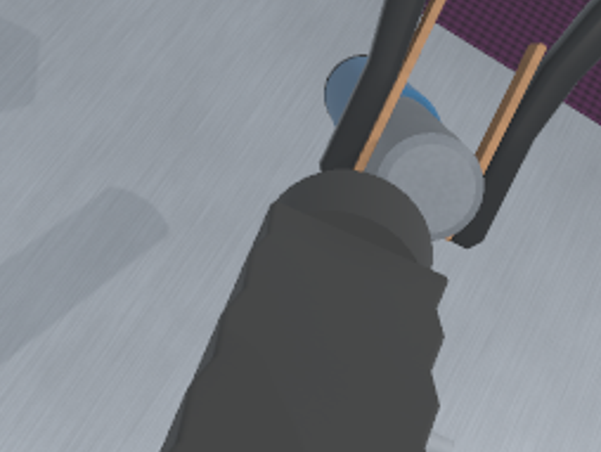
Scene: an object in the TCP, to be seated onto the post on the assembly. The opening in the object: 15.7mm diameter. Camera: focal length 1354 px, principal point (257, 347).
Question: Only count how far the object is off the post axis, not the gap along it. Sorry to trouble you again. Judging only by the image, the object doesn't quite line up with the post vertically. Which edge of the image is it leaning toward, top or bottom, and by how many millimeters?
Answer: Bottom, 4.5 mm
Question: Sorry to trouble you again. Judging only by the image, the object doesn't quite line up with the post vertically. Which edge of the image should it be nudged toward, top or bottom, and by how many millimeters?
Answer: Top, 4.5 mm
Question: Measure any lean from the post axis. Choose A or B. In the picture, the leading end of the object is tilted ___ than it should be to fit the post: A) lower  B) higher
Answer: B
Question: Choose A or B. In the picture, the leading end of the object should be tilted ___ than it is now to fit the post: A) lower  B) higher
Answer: A
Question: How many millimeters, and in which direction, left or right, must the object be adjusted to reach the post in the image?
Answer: 12.3 mm, right
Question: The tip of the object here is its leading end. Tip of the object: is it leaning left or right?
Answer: Right.
